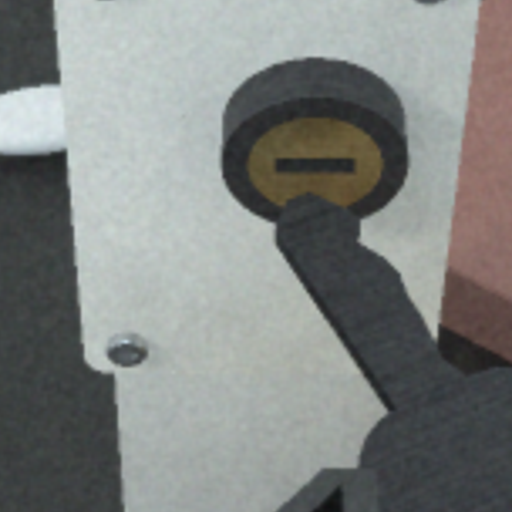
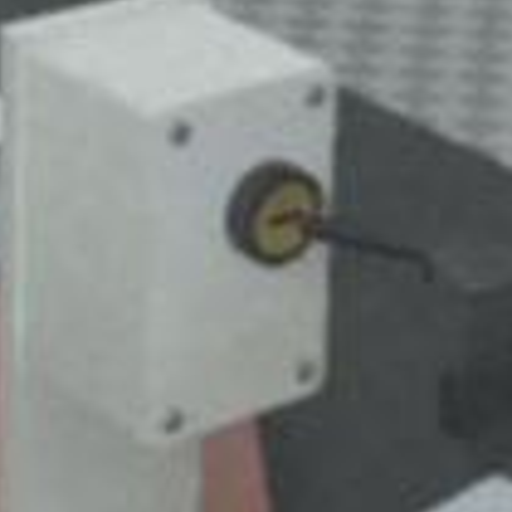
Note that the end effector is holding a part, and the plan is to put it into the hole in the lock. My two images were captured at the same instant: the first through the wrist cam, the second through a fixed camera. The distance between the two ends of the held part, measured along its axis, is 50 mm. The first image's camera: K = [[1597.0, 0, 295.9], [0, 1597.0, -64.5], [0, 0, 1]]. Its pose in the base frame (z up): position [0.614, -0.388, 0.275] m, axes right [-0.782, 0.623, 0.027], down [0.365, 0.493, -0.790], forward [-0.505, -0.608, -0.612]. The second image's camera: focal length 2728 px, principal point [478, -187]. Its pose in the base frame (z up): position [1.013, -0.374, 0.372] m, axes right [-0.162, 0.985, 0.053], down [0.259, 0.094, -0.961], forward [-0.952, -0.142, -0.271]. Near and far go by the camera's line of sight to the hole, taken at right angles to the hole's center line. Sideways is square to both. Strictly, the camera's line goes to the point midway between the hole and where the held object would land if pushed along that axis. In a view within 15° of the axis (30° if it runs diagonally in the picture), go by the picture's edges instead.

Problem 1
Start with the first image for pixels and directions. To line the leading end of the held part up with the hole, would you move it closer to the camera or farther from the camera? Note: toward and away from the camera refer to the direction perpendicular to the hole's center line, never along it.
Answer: farther

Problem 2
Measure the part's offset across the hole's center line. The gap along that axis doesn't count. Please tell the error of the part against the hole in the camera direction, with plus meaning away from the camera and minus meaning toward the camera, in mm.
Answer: -2.2 mm

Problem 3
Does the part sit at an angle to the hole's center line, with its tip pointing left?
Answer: yes

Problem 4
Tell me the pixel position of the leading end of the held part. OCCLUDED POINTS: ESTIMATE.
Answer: [297, 202]

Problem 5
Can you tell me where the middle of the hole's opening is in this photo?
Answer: [314, 165]

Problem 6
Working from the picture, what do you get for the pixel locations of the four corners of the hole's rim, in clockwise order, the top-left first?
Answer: [274, 157], [356, 158], [354, 173], [274, 173]

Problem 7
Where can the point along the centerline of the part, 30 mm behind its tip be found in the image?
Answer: [452, 421]

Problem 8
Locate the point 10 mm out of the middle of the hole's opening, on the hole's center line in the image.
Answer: [316, 236]

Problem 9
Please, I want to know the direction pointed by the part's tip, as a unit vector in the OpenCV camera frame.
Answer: [-0.46, -0.54, 0.70]

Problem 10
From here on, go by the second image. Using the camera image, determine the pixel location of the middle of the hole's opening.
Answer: [284, 218]

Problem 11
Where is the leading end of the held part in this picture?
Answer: [301, 224]

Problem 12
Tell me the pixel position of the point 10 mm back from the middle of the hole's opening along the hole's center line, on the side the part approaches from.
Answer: [317, 236]

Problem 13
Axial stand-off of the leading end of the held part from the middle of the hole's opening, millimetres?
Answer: 7.3 mm

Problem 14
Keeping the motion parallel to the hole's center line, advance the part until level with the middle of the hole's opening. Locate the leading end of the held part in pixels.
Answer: [277, 211]

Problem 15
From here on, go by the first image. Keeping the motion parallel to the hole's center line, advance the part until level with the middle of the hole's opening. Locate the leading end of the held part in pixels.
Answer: [297, 151]
